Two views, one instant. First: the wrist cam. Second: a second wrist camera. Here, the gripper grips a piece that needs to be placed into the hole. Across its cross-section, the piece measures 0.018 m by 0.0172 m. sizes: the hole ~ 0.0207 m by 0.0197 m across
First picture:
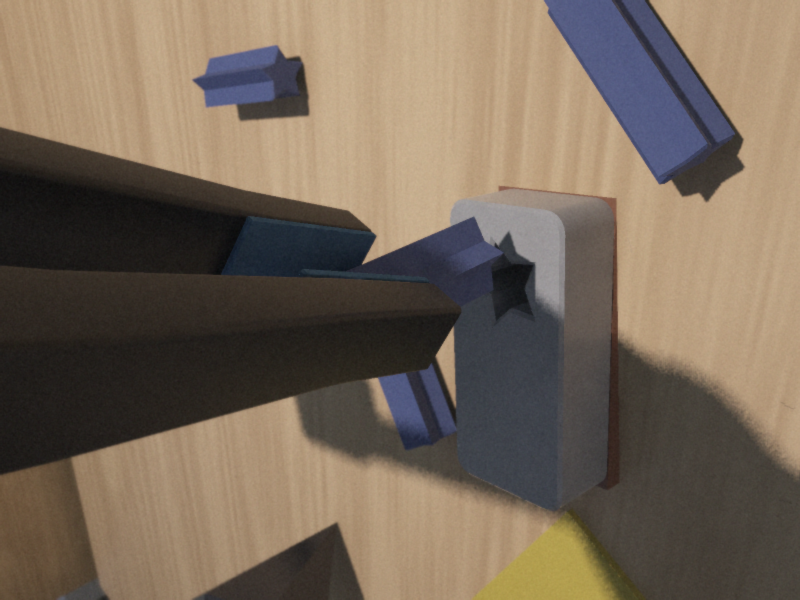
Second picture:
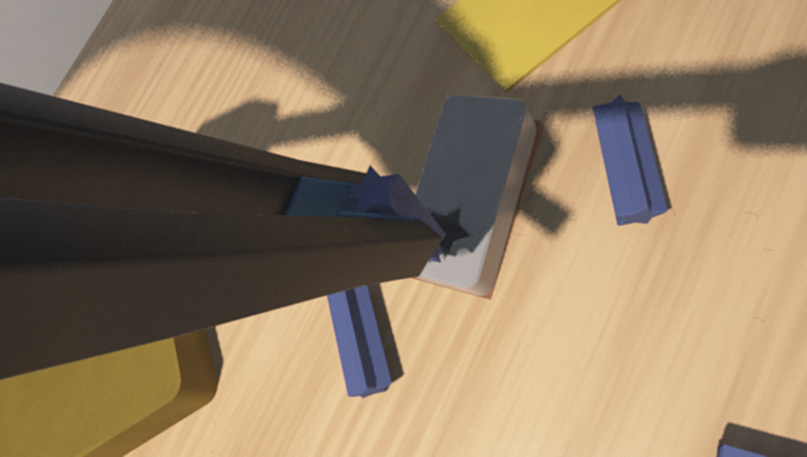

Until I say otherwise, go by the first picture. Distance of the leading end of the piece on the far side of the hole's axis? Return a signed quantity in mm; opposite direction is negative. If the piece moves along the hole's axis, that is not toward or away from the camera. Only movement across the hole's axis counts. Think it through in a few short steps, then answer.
The first picture: tip at [477, 253], hole at [503, 285]
The second picture: tip at [424, 248], hole at [444, 229]
Let g be the gap along the axis, d the offset away from the first picture's camera, and s the offset downward in the first picture
s ≈ -9.3 mm
In the first picture it looks 3.4 mm out along the axis: 0.69 g + 0.72 d + 0.02 s = 3.4
In the second picture it looks 1.8 mm out along the axis: 0.45 g - 0.65 d + 0.62 s = 1.8
Solving: g = 10.1 mm, d = -4.7 mm
Answer: -4.7
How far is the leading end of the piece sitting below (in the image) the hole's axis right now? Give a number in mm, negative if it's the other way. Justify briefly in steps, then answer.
Tip at [477, 253], hole at [503, 285]
Gap along the axis ≈ 10.1 mm
Pushed straight in, it lands at [505, 245]
Its miss has a component of 37.8 px up in the image
Scale that way ≈ 4.07 px/mm
Offset = 37.8 / 4.07 = 9.3 mm
Answer: -9.3
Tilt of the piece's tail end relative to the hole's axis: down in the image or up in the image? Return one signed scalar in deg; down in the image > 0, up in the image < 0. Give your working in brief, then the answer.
Tip at [477, 253]
10 mm back along its center line: [446, 267]
If it were straight, that would be at [446, 261]
The difference has a component of 5.4 px down in the image
At about 4.39 px/mm, that's 5.4 / 4.39 = 1.2 mm
Its tail end leans asin(1.2 / 10) = 7° that way, so its tip points up in the image
Answer: 7
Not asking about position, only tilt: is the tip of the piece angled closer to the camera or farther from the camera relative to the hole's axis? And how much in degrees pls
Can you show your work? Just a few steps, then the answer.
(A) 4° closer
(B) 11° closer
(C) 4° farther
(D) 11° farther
If it were straight, the piece would be seen about 45° from end-on
It's seen about 49° from end-on
Its tail end leans 49 - 45 = 4° farther from the camera, so its tip points closer to the camera
Answer: A
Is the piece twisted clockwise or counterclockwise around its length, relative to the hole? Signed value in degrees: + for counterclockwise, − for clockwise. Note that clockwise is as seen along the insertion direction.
-25
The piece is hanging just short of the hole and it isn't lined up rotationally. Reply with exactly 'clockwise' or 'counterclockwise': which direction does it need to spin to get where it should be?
counterclockwise
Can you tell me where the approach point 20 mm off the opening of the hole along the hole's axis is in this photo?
[446, 303]
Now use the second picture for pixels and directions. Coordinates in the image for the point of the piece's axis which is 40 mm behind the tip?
[382, 201]
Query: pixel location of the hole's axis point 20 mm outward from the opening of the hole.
[424, 215]
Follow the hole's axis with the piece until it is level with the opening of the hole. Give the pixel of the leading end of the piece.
[435, 254]
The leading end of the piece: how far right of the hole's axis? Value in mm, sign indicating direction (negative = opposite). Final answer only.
-4.2
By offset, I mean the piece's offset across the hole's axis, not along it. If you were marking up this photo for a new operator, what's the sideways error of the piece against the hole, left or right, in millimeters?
Left, 4.2 mm
